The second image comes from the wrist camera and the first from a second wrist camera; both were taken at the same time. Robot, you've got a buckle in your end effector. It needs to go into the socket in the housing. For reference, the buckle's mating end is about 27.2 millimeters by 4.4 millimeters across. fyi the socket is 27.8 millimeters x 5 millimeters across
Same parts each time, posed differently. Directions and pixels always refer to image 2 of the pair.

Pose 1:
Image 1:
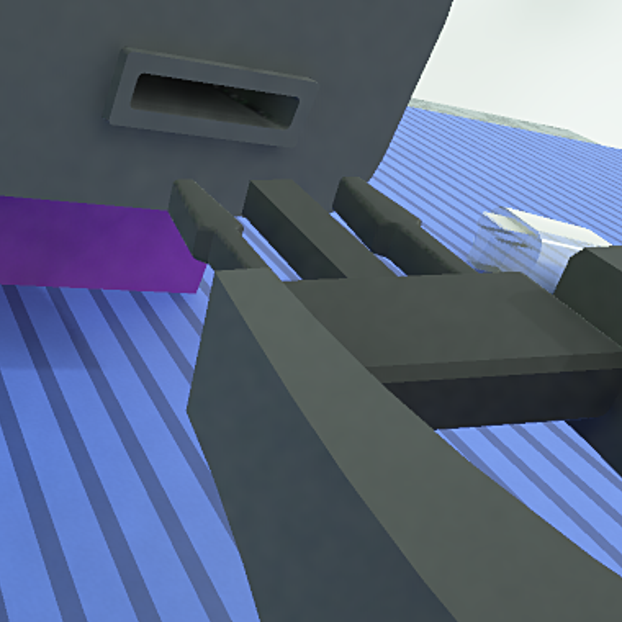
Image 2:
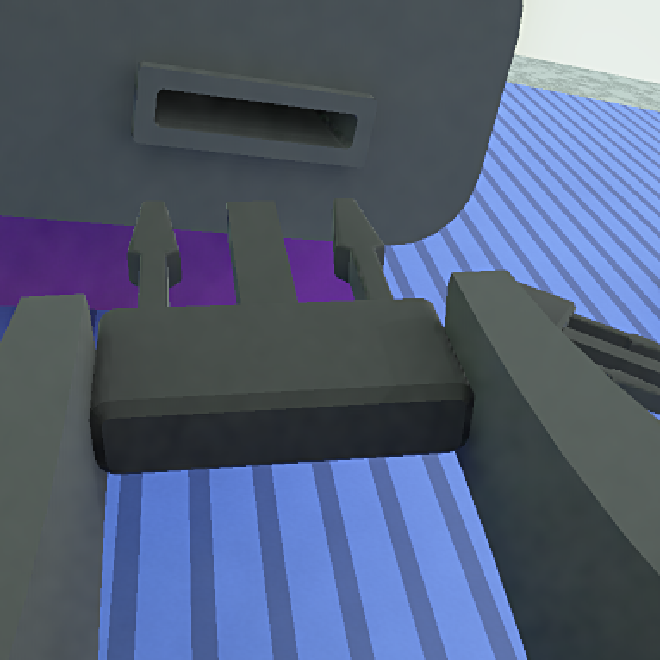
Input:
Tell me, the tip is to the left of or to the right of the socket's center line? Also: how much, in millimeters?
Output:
Left, 6.7 mm

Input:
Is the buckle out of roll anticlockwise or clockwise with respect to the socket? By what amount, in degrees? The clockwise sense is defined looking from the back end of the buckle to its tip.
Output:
Anticlockwise, 9.8°

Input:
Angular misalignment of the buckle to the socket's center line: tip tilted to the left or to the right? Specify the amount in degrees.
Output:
Right, 8.4°

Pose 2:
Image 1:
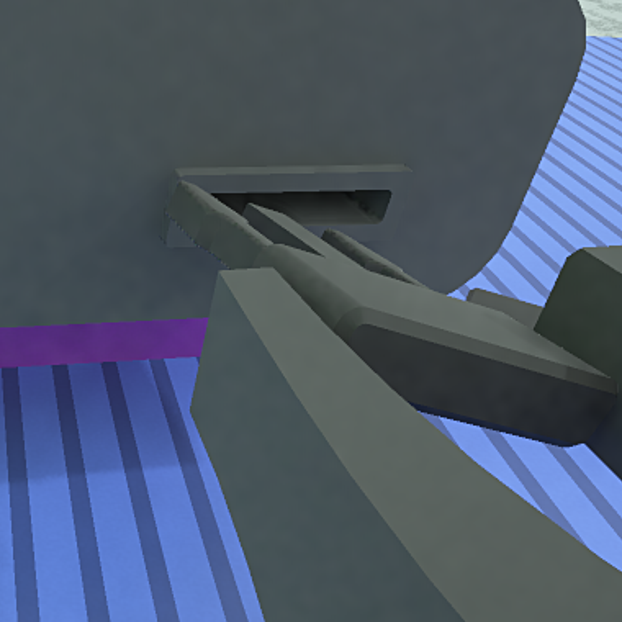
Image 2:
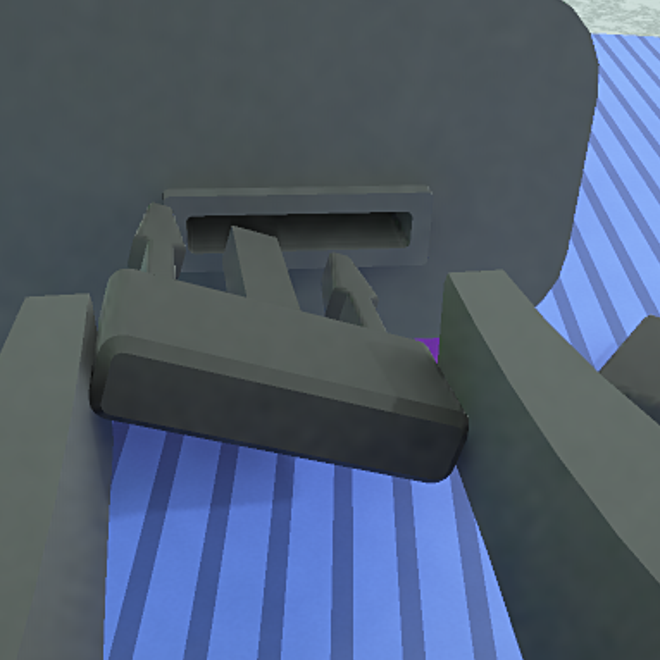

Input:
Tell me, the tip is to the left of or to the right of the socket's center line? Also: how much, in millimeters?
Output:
Left, 6.6 mm

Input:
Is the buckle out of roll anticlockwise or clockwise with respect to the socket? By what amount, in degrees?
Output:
Clockwise, 17.5°

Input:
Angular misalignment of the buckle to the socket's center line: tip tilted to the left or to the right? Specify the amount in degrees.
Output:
Left, 1.8°

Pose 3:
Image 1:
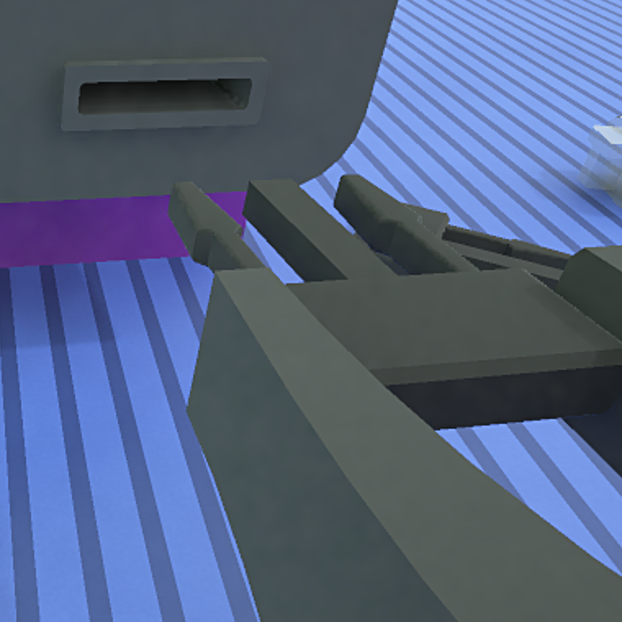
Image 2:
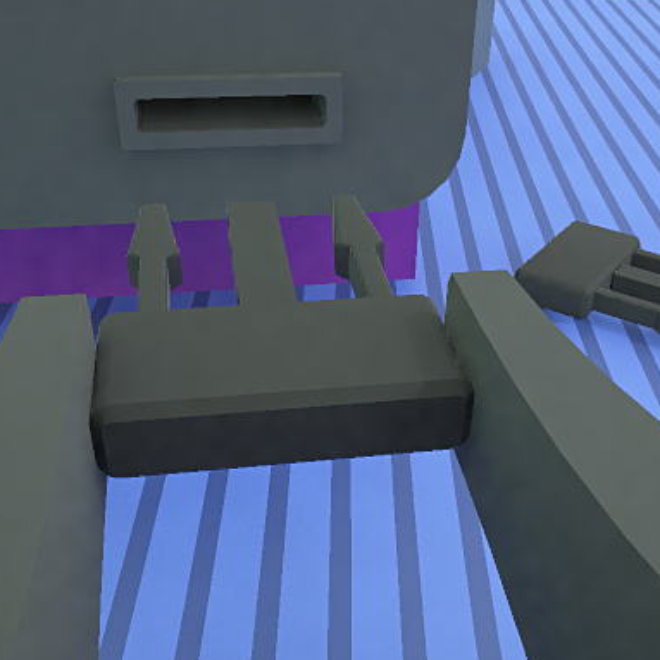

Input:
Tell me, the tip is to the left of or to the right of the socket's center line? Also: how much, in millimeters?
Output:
0.0 mm

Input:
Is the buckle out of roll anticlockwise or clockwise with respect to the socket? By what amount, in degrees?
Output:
0.0°

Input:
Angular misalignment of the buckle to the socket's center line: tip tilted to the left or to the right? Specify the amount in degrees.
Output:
0.0°

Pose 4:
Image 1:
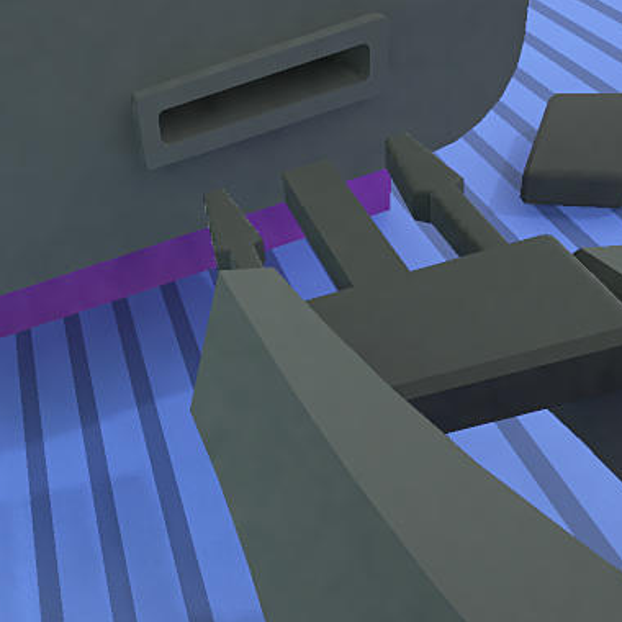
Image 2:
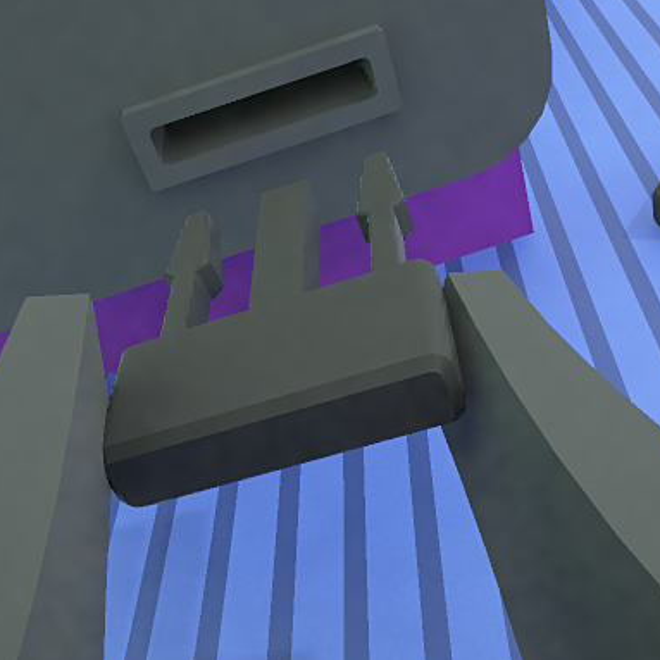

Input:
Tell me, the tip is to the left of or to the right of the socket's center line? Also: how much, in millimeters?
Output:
Right, 0.3 mm

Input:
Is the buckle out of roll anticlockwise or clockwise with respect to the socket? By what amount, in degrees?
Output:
Anticlockwise, 3.5°

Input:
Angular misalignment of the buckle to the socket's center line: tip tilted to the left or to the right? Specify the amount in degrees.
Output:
Right, 8.4°
